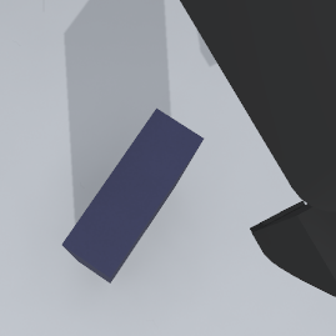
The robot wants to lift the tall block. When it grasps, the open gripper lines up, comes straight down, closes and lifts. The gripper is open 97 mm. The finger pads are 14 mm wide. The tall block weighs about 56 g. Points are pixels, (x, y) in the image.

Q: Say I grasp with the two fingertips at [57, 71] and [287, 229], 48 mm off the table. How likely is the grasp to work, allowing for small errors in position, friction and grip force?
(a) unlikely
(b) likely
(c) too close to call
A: b
